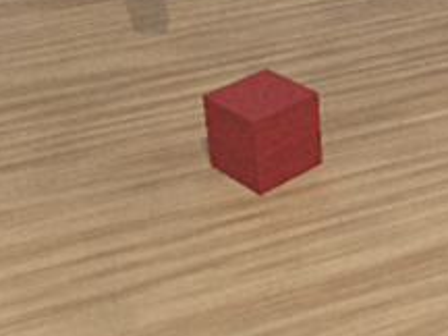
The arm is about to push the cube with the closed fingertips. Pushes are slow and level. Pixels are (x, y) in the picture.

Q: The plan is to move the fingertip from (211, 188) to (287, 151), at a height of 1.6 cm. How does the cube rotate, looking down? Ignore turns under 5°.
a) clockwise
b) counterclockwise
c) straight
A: b
